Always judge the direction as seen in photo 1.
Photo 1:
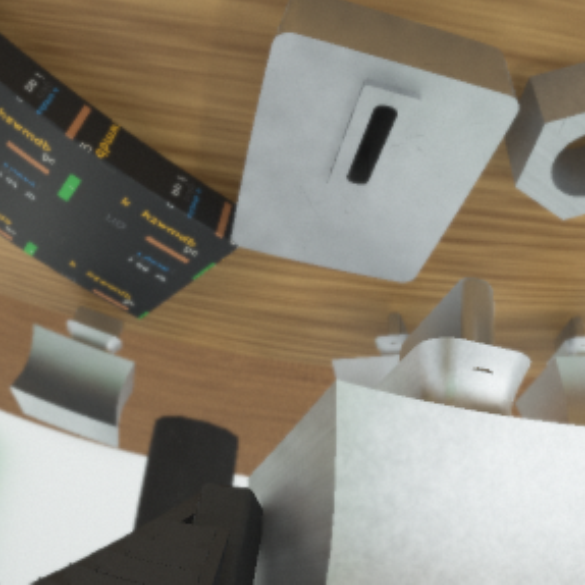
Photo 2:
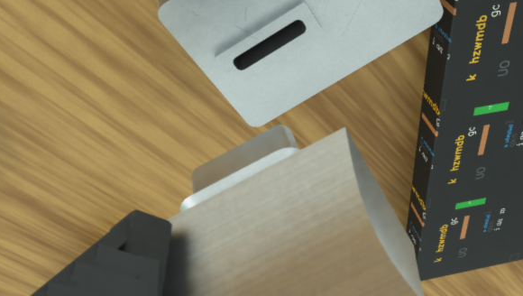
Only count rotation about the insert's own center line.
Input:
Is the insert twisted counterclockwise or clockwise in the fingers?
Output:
Clockwise
